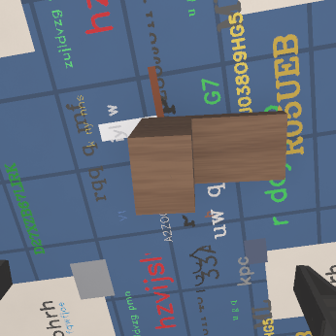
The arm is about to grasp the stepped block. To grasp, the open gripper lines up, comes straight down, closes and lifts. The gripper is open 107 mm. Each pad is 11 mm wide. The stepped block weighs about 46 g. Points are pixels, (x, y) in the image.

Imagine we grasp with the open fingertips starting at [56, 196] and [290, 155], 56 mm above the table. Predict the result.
The fingers miss it, and close on air.
